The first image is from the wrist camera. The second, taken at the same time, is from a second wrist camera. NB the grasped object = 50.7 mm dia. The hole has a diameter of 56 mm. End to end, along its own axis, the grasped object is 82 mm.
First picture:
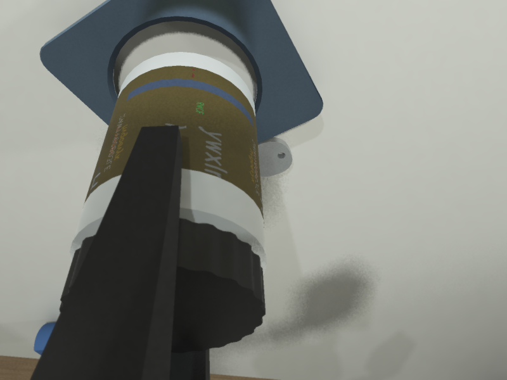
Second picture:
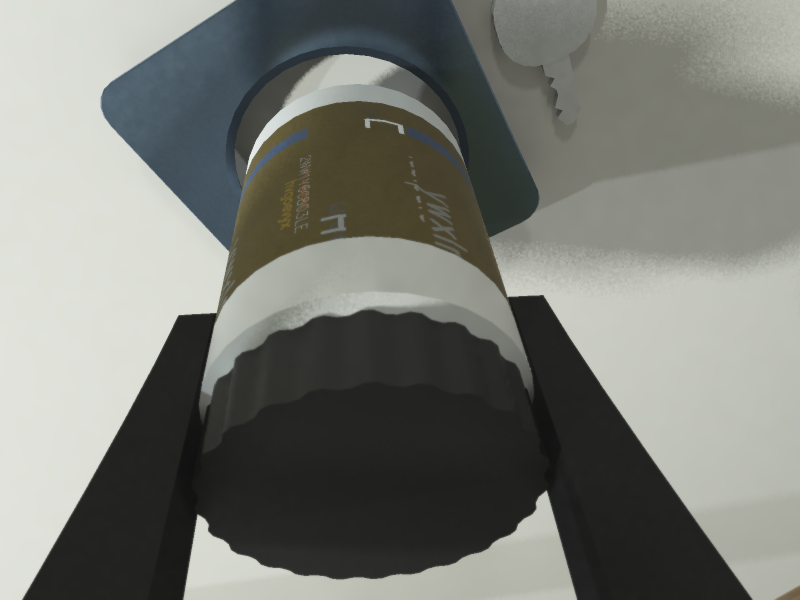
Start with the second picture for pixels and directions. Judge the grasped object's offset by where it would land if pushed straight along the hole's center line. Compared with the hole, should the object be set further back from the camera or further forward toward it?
Further back
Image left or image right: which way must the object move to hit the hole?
Image left
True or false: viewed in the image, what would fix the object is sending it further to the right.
False
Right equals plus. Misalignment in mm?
1.7 mm
